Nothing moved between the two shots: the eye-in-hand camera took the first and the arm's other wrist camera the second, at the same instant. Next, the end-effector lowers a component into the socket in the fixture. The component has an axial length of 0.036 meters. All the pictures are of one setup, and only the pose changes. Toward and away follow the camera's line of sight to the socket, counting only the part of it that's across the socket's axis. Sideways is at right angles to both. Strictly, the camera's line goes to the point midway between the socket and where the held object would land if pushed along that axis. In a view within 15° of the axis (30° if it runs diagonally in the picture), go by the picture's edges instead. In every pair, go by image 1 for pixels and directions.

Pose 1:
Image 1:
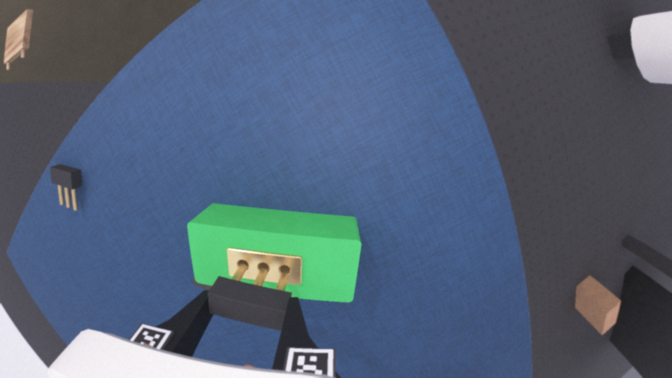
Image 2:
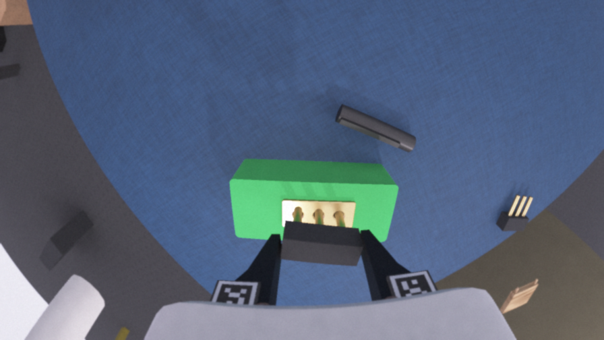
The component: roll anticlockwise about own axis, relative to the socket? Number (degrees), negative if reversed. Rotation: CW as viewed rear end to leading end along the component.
-6
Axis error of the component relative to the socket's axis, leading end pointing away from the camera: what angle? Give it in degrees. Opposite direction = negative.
0
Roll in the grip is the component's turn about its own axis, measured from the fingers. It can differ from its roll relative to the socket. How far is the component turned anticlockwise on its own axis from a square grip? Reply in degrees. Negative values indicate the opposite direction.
-11

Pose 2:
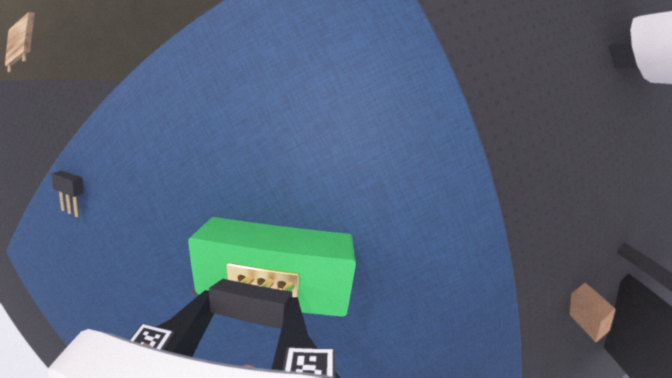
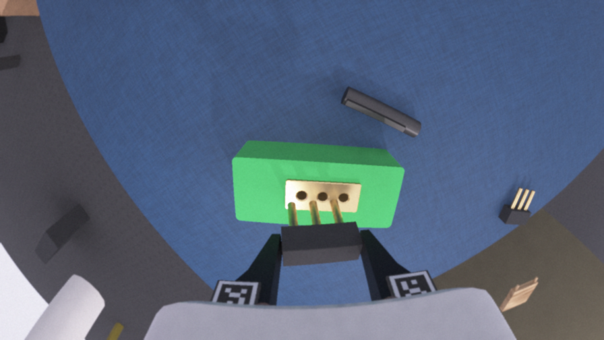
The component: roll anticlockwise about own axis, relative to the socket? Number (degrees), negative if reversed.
+3
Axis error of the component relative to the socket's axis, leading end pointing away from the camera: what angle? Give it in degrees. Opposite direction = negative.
+10
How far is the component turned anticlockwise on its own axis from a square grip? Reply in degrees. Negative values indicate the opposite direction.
-5
